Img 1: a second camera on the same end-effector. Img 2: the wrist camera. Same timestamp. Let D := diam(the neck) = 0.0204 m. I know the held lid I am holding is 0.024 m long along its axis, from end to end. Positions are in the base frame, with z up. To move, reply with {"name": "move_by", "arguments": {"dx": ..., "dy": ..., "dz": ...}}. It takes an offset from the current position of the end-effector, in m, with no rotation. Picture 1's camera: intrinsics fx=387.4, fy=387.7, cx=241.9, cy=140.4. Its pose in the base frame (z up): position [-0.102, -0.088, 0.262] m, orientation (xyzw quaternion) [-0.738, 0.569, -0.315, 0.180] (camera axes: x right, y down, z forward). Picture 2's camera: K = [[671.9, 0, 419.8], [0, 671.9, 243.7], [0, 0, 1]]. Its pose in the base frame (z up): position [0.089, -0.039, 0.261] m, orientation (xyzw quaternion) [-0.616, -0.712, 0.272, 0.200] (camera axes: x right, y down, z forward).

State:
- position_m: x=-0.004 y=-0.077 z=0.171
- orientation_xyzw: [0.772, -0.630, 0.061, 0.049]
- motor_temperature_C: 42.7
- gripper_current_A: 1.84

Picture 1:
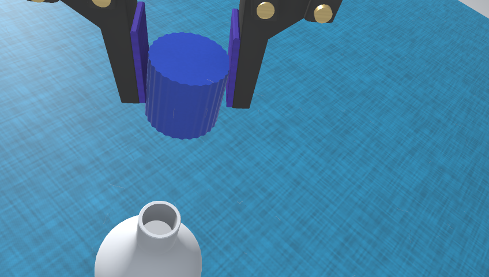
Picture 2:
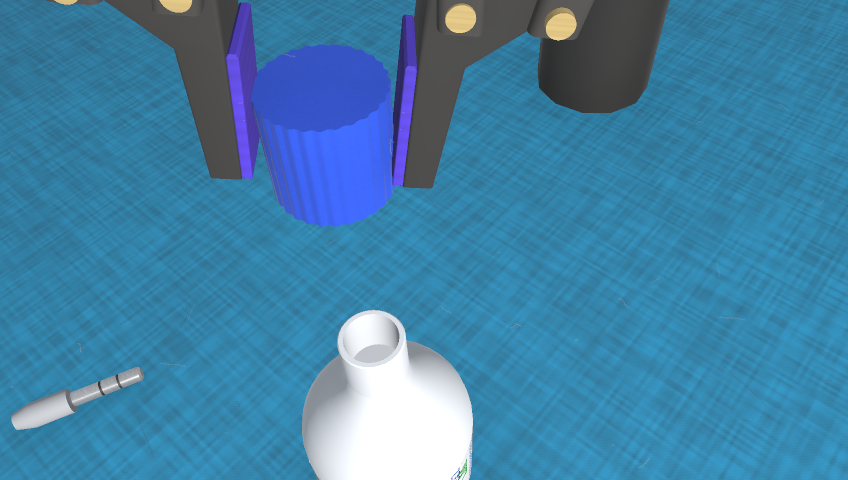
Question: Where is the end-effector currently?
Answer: x=-0.004 y=-0.077 z=0.171
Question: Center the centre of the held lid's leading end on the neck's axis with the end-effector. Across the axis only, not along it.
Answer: {"name": "move_by", "arguments": {"dx": -0.005, "dy": -0.001, "dz": 0.000}}
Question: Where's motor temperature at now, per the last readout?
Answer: 42.7 C
